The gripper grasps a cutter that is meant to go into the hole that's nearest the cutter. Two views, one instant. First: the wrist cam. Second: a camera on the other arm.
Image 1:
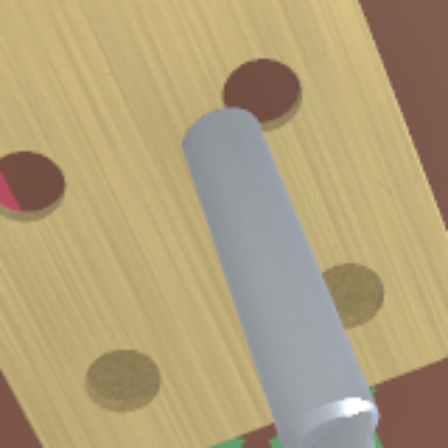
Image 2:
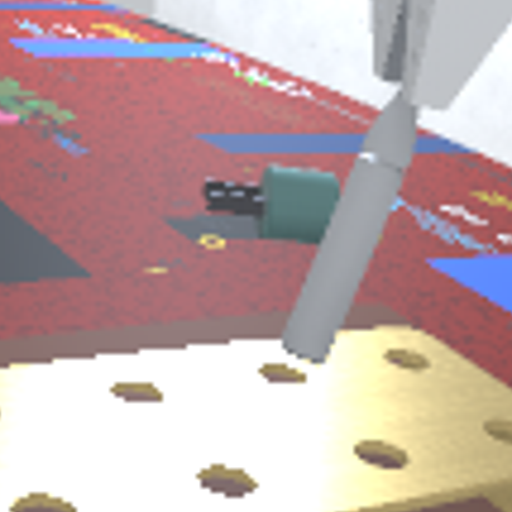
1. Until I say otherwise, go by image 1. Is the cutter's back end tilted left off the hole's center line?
No
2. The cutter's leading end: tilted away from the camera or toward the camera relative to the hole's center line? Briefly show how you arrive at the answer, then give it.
Leading end at (218, 131)
30 mm back along its center line: (299, 346)
If it were straight, that would be at (238, 286)
The difference has a component of 83.3 px away from the camera
At about 8.6 px/mm, that's 83.3 / 8.6 = 9.7 mm
Its back end leans asin(9.7 / 30) = 19° that way, so its leading end points toward the camera
Answer: Toward
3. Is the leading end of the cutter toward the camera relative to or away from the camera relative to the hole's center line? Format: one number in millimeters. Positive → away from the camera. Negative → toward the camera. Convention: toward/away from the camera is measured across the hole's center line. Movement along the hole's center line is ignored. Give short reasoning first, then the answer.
Image 1: leading end at (218, 131), hole at (262, 95)
Image 2: leading end at (300, 357), hole at (282, 374)
Let g be the gap along the axis, d the offset away from image 1's camera, and s the offset to the right in image 1
s ≈ -6.0 mm
In image 1 it looks 3.1 mm out along the axis: 0.47 g + 0.88 d + 0.04 s = 3.1
In image 2 it looks 3.9 mm out along the axis: 0.91 g + 0.18 d + 0.37 s = 3.9
Solving: g = 6.7 mm, d = 0.2 mm
Answer: 0.2
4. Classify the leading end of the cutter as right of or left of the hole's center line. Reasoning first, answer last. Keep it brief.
Leading end at (218, 131), hole at (262, 95)
Gap along the axis ≈ 6.6 mm
Pushed straight in, it lands at (215, 105)
Its miss has a component of 47.5 px left
Scale that way ≈ 7.92 px/mm
Offset = 47.5 / 7.92 = 6.0 mm
Answer: Left
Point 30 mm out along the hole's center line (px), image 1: (290, 233)
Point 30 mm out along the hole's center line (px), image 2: (308, 230)
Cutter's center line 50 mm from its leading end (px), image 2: (401, 114)
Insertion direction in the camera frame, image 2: [-0.08, 0.87, 0.48]
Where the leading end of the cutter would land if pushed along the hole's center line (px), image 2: (294, 388)
